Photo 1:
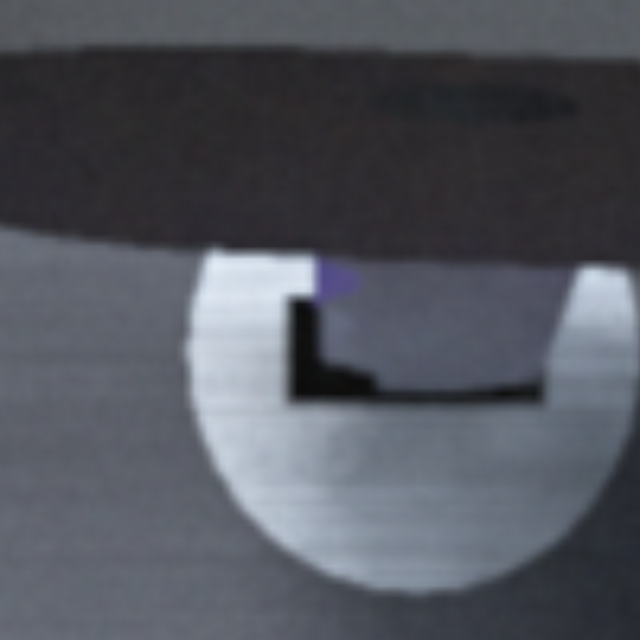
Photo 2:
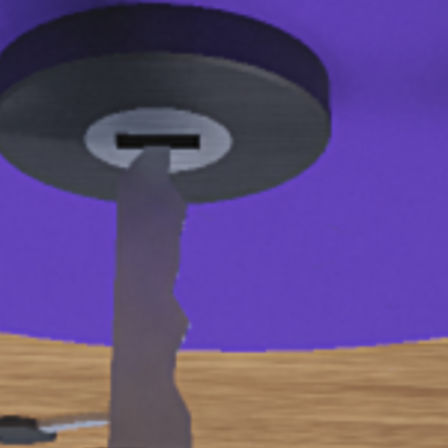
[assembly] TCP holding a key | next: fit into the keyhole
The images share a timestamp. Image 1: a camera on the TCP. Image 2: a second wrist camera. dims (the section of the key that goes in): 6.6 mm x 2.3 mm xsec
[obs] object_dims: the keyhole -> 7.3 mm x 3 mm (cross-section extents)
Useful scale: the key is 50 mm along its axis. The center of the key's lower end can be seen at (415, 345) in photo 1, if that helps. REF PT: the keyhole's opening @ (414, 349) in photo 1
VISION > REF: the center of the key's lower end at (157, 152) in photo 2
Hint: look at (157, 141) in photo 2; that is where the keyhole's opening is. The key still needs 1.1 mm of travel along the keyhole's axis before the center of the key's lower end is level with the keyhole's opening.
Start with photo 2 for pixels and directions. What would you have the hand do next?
Turn the key 2° anticlockwise, as seen from its rear end. Then guide it straight in.
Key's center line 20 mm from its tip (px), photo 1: (436, 228)
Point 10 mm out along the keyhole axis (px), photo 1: (424, 296)
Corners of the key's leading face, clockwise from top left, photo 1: (381, 300), (452, 303), (450, 391), (378, 388)
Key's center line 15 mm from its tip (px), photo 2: (153, 320)
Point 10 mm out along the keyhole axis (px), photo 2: (155, 250)
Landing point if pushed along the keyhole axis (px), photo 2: (157, 141)
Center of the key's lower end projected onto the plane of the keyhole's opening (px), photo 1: (414, 350)
